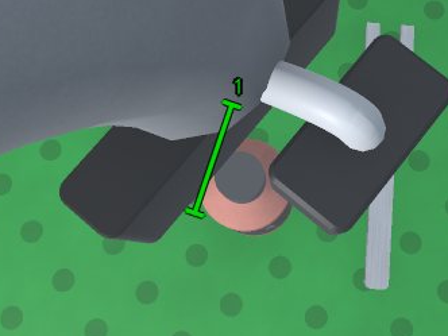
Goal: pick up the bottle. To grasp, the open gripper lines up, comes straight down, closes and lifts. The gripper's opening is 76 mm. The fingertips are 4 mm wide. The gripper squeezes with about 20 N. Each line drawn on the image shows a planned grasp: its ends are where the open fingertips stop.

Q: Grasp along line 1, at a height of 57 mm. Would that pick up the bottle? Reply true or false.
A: false
